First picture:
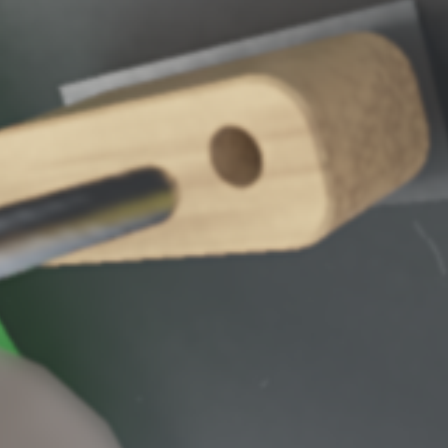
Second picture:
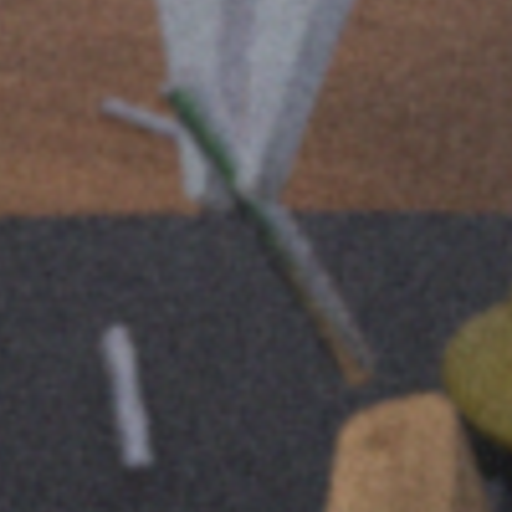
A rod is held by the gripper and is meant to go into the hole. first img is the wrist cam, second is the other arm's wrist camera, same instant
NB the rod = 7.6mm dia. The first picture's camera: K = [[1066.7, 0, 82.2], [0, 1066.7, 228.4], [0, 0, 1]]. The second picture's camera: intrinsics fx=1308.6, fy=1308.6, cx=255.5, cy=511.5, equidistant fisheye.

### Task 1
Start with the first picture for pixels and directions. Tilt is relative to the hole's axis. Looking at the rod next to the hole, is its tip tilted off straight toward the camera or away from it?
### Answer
Its tip is tilted off toward the camera.
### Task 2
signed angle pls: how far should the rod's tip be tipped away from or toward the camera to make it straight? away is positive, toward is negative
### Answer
+6°
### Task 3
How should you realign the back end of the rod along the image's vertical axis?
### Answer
Tilt it down
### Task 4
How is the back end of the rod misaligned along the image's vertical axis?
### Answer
Tilted up
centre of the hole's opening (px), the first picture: (235, 156)
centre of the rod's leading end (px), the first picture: (172, 188)
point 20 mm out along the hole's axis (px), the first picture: (136, 207)
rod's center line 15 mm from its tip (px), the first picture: (74, 218)
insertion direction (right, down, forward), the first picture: [0.68, -0.34, 0.65]
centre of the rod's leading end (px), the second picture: (362, 379)
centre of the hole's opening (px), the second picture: (385, 436)
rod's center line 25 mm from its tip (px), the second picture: (299, 275)
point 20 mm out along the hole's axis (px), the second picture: (349, 346)
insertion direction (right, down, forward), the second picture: [0.37, 0.78, 0.50]
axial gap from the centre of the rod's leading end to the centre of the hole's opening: 13.0 mm
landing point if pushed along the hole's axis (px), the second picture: (384, 436)
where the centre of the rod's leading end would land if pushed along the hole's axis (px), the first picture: (234, 156)
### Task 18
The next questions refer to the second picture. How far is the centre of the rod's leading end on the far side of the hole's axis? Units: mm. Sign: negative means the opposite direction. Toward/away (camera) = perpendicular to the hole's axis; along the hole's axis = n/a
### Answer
-0.1
